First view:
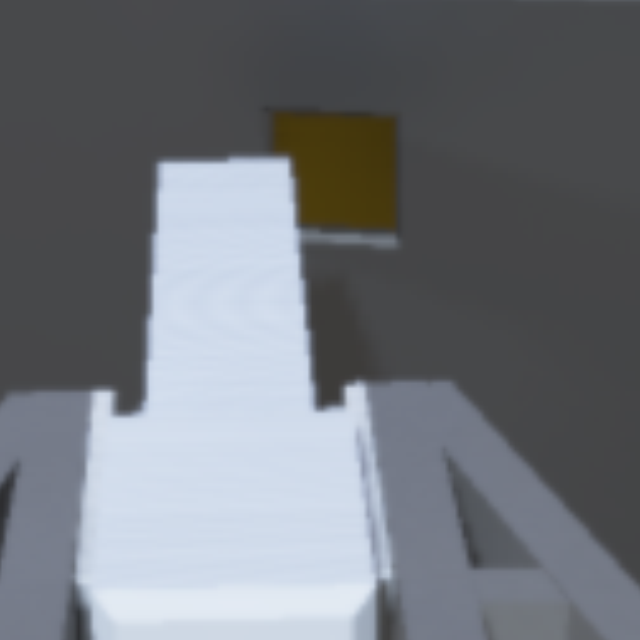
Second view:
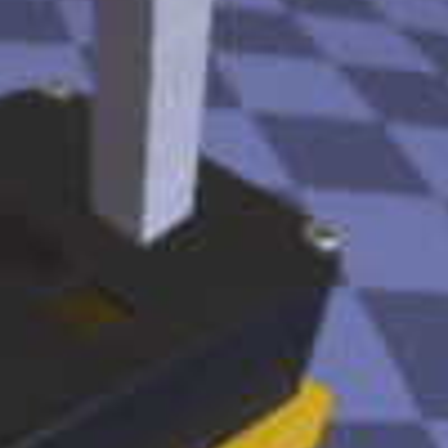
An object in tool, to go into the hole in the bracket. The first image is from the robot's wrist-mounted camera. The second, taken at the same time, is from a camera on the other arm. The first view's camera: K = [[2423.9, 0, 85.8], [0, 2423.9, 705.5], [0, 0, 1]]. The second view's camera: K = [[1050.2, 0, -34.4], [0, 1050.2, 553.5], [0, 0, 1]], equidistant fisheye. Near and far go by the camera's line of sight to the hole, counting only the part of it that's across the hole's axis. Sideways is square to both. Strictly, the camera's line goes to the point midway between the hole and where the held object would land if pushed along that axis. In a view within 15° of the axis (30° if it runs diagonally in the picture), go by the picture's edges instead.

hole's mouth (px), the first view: (332, 177)
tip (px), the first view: (225, 222)
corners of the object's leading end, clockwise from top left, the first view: (160, 162), (288, 158), (289, 281), (164, 285)
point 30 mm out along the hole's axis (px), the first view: (235, 369)
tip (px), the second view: (141, 211)
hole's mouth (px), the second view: (89, 305)
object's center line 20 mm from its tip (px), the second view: (147, 86)
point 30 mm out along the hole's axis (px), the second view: (115, 98)
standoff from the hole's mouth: 14.4 mm
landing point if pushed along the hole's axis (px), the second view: (126, 303)
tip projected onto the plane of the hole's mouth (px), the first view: (273, 139)
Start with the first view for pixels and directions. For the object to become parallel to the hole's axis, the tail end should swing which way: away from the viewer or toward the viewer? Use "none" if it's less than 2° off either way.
away
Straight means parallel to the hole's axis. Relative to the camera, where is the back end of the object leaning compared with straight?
Toward the camera
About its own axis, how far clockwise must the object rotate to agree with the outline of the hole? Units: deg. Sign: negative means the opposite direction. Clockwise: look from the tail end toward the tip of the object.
0
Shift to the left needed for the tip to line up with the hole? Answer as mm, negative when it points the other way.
-5.1
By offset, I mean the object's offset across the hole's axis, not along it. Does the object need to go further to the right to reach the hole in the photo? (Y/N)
Y
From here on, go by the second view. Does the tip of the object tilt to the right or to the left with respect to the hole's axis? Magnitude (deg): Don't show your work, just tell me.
right, 4°
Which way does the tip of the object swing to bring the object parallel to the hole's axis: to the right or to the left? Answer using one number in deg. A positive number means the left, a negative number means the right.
+4
